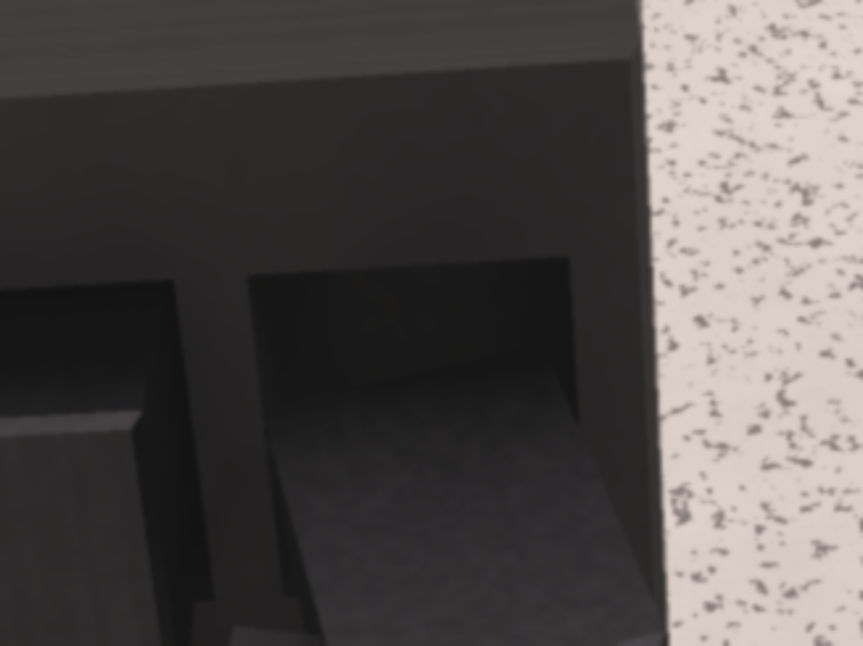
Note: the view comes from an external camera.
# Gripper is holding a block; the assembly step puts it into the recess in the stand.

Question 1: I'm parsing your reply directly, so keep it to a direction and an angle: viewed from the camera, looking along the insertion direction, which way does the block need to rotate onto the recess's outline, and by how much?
clockwise 4°
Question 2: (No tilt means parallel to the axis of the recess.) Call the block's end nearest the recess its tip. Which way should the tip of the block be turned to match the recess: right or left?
Right
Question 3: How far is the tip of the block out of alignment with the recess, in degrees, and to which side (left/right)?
12 degrees, left
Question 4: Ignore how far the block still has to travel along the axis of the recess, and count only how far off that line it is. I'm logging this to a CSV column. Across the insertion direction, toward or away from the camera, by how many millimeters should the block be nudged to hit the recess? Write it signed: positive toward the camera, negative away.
3
